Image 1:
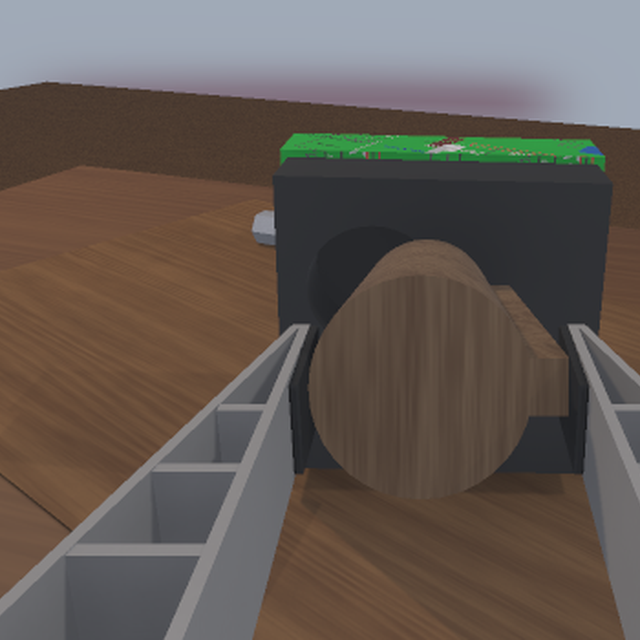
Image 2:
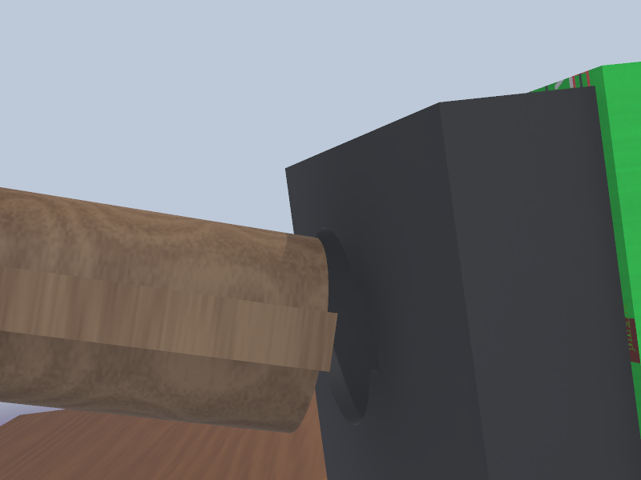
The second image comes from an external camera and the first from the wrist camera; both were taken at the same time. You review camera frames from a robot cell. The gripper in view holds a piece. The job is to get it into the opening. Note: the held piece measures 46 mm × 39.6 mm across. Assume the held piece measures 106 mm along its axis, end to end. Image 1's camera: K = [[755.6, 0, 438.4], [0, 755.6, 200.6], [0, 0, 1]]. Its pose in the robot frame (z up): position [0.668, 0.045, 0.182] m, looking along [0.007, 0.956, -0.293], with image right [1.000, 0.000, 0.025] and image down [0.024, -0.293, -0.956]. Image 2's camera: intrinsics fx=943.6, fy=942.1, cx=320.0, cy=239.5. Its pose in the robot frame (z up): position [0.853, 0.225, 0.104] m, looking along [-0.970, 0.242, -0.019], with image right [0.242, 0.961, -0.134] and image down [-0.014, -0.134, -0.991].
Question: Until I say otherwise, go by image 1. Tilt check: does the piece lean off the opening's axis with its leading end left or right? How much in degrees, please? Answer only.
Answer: right, 2 degrees
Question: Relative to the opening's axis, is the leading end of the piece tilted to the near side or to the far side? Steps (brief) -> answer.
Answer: Leading end at x=426, y=302
50 mm back along its center line: x=424, y=330
If it were straight, that would be at x=423, y=385
The difference has a component of 50.5 px to the near side
At about 3.56 px/mm, that's 50.5 / 3.56 = 14.2 mm
Its tail end leans asin(14.2 / 50) = 16° that way, so its leading end points to the far side
So: far side
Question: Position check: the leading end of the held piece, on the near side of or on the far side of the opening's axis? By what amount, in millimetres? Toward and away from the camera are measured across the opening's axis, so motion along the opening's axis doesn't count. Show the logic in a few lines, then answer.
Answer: Image 1: leading end at x=426, y=302, opening at x=373, y=289
Image 2: leading end at x=300, y=333, opening at x=337, y=325
Let g be the gap along the axis, d the offset away from image 1's camera, and s the offset to the right in image 1
s ≈ 17.6 mm
In image 1 it looks 0.6 mm out along the axis: 0.41 g + 0.91 d - 0.08 s = 0.6
In image 2 it looks 7.7 mm out along the axis: 0.97 g + 0.05 d - 0.24 s = 7.7
Solving: g = 12.5 mm, d = -3.4 mm
So: near side, 3.4 mm
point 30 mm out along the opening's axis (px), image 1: x=364, y=330
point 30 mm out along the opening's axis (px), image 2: x=204, y=347
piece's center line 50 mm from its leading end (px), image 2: x=45, y=299
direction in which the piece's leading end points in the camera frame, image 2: [0.96, 0.15, 0.24]
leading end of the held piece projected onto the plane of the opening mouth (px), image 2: x=358, y=324
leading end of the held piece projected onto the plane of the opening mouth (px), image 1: x=427, y=286
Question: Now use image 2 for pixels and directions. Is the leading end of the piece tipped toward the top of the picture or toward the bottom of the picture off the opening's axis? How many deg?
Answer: down, 16 degrees
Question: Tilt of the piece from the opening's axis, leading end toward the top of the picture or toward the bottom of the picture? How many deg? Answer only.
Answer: down, 16 degrees
